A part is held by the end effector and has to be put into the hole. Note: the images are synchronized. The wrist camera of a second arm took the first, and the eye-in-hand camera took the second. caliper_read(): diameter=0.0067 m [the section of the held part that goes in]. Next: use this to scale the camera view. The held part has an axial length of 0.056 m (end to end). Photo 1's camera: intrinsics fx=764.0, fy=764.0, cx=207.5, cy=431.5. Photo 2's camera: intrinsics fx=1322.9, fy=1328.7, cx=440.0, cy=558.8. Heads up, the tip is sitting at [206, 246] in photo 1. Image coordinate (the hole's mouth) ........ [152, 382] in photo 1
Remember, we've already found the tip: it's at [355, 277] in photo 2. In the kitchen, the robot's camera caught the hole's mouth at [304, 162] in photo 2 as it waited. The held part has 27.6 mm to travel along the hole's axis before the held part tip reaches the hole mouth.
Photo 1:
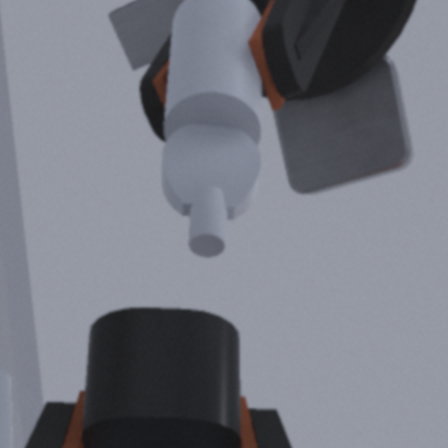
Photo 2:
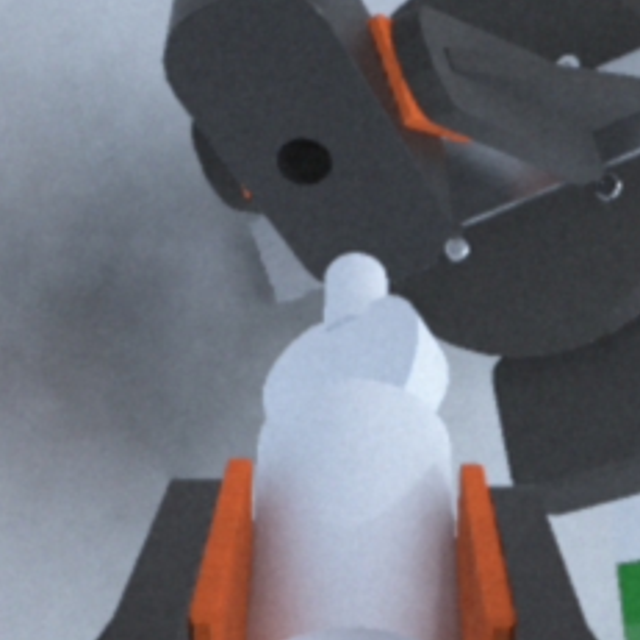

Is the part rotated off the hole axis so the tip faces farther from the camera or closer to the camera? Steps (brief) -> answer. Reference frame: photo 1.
Tip at [206, 246]
50 mm back along its center line: [216, 50]
If it were straight, that would be at [208, 39]
The difference has a component of 10.3 px farther from the camera
At about 4.19 px/mm, that's 10.3 / 4.19 = 2.5 mm
Its rear end leans asin(2.5 / 50) = 3° that way, so its tip points closer to the camera
=> Closer

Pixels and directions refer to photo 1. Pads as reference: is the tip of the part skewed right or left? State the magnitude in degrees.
1° left

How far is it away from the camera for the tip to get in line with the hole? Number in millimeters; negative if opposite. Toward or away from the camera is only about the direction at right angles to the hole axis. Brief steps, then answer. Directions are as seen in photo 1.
Photo 1: tip at [206, 246], hole at [152, 382]
Photo 2: tip at [355, 277], hole at [304, 162]
Let g be the gap along the axis, d the offset away from photo 1's camera, and s the offset to the right in photo 1
s ≈ 8.5 mm
In photo 1 it looks 24.3 mm out along the axis: 0.9 g - 0.44 d + 0.02 s = 24.3
In photo 2 it looks 6.4 mm across the axis (right is positive): -0.54 d + 0.84 s = 6.4
Solving: g = 27.5 mm, d = 1.4 mm
=> -1.4

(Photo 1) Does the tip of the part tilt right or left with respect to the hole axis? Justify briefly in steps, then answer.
Tip at [206, 246]
50 mm back along its center line: [216, 50]
If it were straight, that would be at [208, 39]
The difference has a component of 8.5 px right
At about 4.93 px/mm, that's 8.5 / 4.93 = 1.7 mm
Its rear end leans asin(1.7 / 50) = 2° that way, so its tip points left
=> Left

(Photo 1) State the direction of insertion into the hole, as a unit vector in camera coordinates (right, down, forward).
[-0.01, 0.92, -0.38]

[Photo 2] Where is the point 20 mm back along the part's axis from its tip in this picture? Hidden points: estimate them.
[354, 400]

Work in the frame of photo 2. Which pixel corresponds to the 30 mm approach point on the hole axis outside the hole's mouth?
[294, 326]

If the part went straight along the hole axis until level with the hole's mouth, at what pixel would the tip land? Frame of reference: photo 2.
[358, 127]

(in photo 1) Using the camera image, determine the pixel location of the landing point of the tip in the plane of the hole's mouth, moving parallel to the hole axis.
[205, 387]

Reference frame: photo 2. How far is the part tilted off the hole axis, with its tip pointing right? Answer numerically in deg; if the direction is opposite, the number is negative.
0
